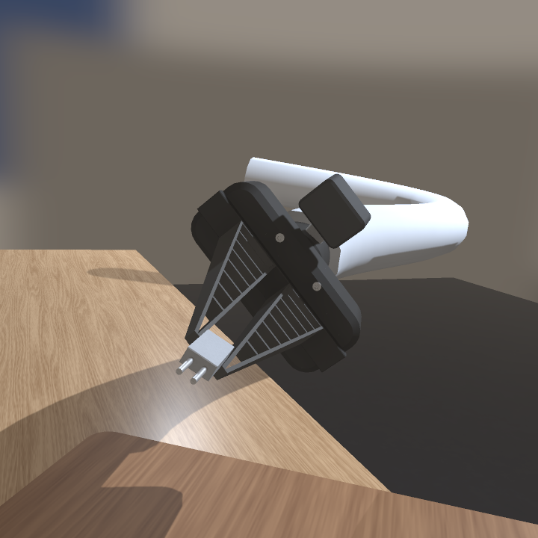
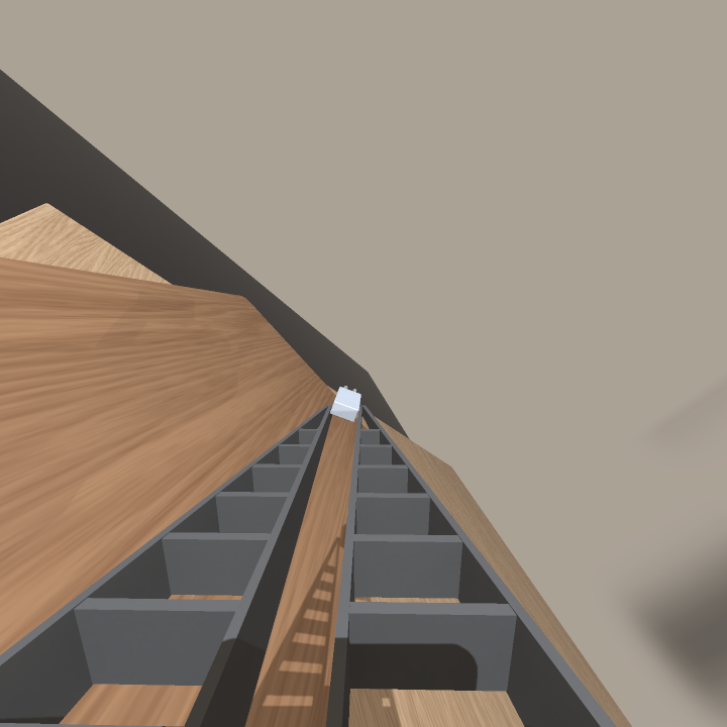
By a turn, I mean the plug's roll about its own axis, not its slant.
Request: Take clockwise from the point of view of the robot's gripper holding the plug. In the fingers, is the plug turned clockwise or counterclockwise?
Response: clockwise
